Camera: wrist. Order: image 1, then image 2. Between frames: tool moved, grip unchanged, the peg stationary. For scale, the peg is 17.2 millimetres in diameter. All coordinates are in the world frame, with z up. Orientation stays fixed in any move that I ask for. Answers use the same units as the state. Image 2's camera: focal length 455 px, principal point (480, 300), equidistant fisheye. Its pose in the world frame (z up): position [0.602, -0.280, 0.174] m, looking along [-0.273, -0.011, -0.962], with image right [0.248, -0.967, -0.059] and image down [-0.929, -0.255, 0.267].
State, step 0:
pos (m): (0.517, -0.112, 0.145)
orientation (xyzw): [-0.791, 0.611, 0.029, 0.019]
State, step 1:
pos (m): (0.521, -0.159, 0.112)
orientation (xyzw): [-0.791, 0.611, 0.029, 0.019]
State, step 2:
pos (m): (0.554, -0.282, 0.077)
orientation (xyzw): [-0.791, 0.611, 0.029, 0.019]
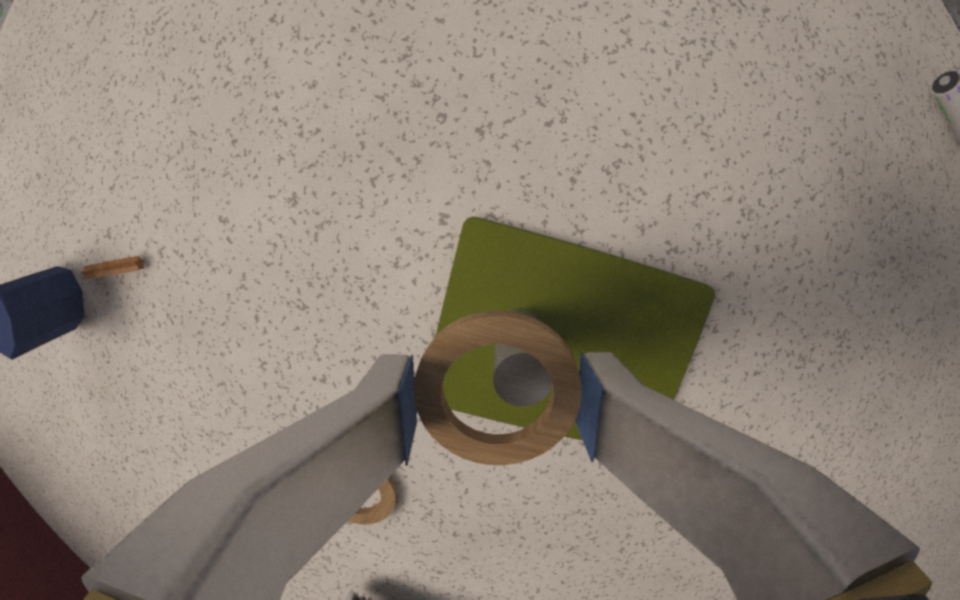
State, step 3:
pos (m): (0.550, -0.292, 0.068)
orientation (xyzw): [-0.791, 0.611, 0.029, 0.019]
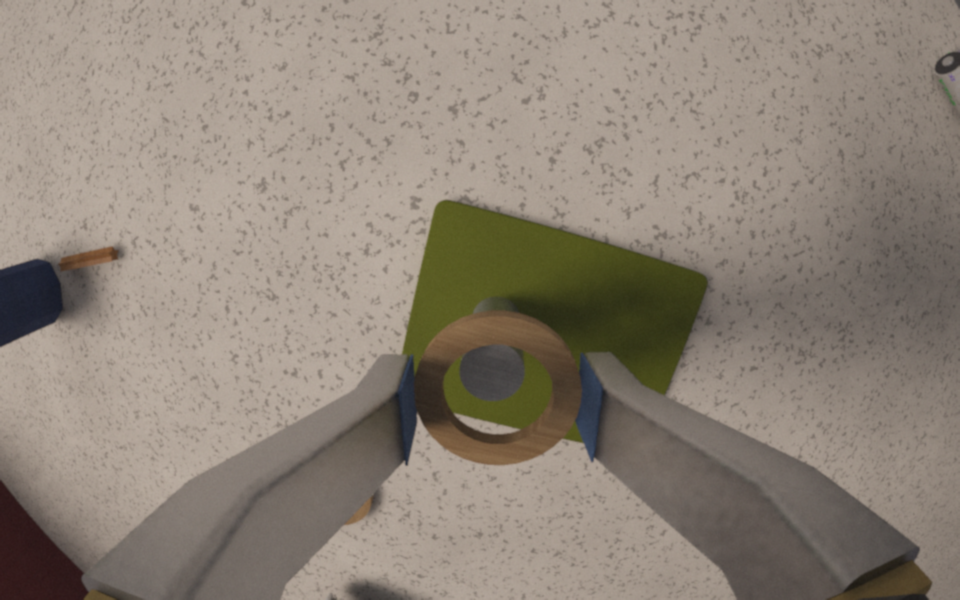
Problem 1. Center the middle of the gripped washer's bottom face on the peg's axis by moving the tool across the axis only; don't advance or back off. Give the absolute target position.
(0.553, -0.290, 0.068)
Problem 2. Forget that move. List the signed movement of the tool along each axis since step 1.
(0.029, -0.133, -0.044)
